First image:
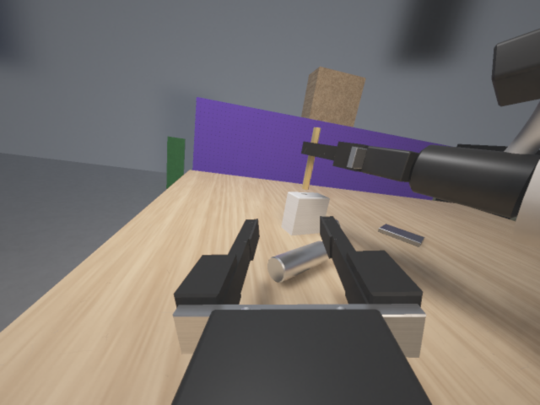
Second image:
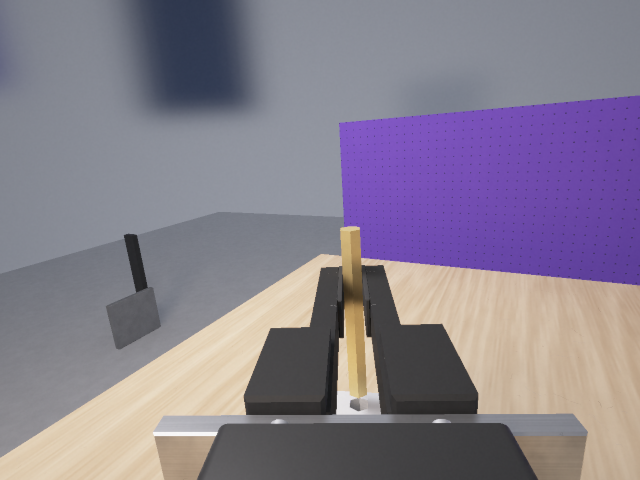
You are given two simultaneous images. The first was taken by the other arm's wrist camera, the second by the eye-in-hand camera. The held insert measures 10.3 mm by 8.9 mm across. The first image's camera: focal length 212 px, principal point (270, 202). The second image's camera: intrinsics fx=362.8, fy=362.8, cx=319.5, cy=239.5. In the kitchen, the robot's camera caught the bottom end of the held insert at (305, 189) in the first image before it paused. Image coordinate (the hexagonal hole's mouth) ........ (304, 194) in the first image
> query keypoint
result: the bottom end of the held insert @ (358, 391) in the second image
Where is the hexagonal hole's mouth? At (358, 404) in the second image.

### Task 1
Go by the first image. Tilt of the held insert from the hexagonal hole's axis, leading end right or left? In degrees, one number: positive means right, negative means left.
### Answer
+1
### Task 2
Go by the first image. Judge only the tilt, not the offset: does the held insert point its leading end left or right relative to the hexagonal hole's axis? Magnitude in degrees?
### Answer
right, 1°
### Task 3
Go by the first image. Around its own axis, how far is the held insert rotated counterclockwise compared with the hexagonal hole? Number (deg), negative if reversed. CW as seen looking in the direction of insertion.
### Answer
+6
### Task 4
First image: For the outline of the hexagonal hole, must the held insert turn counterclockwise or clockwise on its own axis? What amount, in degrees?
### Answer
clockwise, 6°
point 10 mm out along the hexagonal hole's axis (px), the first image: (305, 187)
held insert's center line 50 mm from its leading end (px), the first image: (311, 155)
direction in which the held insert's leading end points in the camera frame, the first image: [-0.15, 0.95, 0.28]
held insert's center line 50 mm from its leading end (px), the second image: (353, 303)
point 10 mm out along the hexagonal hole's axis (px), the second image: (358, 387)
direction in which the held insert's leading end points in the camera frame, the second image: [0.07, 0.96, 0.25]
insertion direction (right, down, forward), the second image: [0.07, 0.96, 0.27]
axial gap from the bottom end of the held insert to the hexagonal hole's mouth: 7.5 mm
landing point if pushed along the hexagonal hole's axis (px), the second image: (358, 403)
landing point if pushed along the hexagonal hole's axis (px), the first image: (304, 193)
